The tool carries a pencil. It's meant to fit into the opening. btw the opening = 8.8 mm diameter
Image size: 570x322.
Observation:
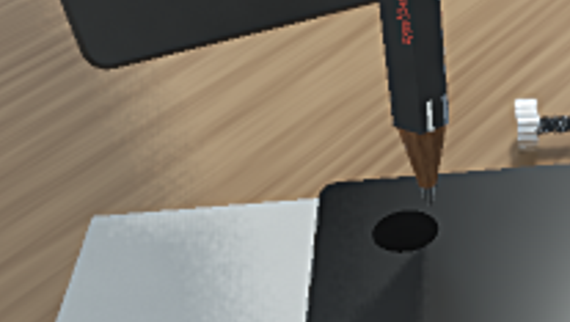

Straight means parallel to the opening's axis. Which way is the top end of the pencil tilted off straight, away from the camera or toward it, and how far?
Toward the camera, 3 degrees
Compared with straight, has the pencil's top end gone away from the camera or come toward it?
Toward
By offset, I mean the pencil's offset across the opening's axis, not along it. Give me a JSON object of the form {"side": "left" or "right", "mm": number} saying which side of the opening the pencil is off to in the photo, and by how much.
{"side": "right", "mm": 4}
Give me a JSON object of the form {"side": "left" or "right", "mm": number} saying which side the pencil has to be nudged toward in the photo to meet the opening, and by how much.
{"side": "left", "mm": 4}
